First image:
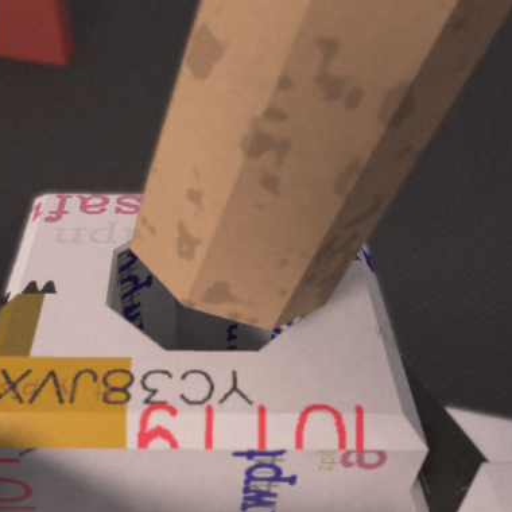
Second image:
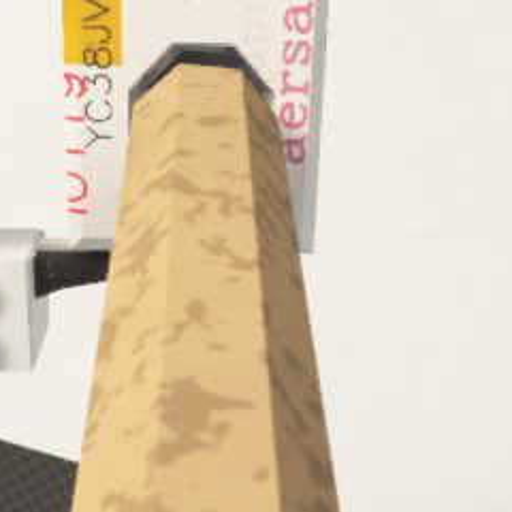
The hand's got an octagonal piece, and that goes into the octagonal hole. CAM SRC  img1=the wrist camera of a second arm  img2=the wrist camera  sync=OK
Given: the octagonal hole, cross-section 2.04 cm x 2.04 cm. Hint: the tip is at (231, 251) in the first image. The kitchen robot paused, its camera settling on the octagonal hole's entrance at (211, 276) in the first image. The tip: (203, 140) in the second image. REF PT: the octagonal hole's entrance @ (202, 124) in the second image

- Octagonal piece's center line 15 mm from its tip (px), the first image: (290, 119)
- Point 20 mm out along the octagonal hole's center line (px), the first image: (216, 92)
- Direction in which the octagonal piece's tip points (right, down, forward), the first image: [-0.30, 0.68, 0.67]
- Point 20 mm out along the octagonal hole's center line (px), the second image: (202, 132)
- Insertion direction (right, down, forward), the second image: [0.01, -0.40, 0.92]
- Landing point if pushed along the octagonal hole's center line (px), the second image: (203, 139)
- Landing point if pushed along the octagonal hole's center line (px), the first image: (229, 275)
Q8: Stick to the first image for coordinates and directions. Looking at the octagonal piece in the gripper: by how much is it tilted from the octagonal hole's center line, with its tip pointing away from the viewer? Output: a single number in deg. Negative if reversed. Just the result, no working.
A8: -1
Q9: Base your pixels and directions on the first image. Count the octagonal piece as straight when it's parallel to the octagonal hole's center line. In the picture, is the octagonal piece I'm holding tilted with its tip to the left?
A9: Yes
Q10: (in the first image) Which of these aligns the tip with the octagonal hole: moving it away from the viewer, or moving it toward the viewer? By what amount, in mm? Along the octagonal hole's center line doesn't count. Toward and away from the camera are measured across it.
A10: 0.3 mm toward
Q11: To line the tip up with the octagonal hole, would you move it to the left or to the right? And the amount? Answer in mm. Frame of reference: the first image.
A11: 2.0 mm left
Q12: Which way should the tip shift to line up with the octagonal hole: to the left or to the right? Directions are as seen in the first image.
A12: Left
